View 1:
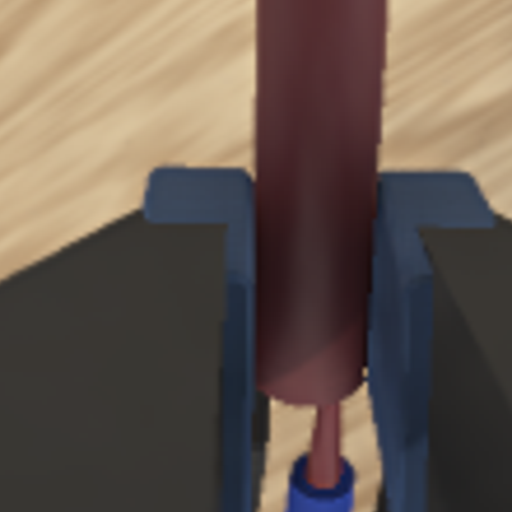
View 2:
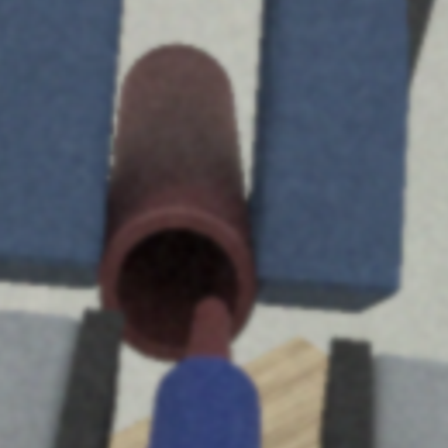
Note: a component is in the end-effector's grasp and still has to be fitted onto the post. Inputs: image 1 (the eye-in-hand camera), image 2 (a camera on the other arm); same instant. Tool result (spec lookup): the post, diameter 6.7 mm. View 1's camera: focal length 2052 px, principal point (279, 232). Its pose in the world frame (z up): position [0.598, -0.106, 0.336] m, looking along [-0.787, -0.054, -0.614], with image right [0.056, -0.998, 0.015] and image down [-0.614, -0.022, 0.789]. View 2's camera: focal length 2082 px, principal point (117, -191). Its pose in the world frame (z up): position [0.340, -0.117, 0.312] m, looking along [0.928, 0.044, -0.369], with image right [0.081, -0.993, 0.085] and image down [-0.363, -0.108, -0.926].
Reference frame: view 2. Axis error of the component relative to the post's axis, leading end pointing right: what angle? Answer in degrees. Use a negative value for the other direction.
2

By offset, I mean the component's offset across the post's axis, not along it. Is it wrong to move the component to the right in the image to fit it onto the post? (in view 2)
No

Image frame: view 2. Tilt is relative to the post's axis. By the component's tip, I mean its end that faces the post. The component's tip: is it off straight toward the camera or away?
Toward, by 9°.

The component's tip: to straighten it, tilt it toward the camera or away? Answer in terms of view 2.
Away, by 9°.
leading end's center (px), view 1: (307, 372)
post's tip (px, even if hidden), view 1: (331, 395)
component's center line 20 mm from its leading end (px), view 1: (315, 180)
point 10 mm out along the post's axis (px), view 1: (339, 316)
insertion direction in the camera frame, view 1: [-0.05, 0.72, 0.70]
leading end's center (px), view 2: (177, 287)
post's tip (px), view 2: (211, 313)
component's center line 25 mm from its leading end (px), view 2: (177, 184)
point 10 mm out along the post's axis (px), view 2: (215, 243)
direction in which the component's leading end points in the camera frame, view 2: [-0.03, 0.08, -1.00]
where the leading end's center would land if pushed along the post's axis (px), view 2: (175, 309)
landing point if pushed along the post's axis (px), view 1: (305, 394)

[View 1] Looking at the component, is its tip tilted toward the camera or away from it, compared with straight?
toward

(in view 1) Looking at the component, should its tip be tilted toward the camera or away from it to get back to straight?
away

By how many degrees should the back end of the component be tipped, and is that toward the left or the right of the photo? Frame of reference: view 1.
2°, toward the right.
